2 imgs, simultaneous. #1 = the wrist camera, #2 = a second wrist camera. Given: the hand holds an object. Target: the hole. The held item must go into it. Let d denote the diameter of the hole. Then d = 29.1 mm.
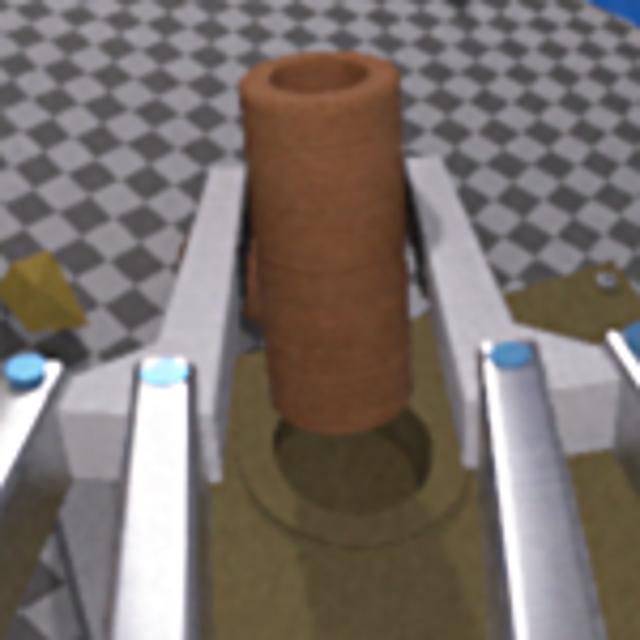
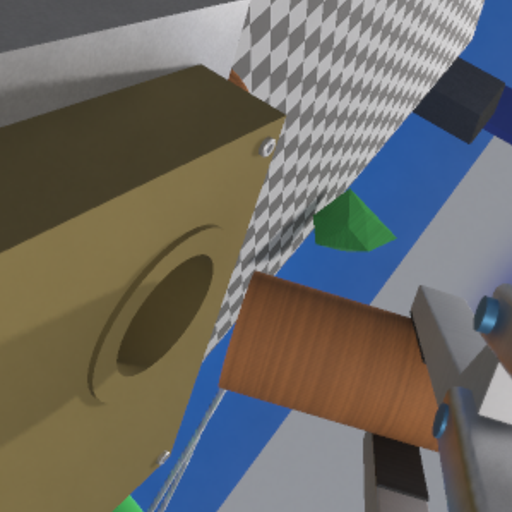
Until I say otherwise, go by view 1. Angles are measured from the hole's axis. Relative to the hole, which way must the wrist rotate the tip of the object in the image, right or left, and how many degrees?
Left, 15 degrees
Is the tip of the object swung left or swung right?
It's swung right.
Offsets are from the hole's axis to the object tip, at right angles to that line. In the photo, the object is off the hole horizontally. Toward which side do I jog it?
The right side
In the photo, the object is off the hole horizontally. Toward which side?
The left side
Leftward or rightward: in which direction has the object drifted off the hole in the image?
Leftward
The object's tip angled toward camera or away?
toward
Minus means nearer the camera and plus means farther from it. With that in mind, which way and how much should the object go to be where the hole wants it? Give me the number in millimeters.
-3.5 mm
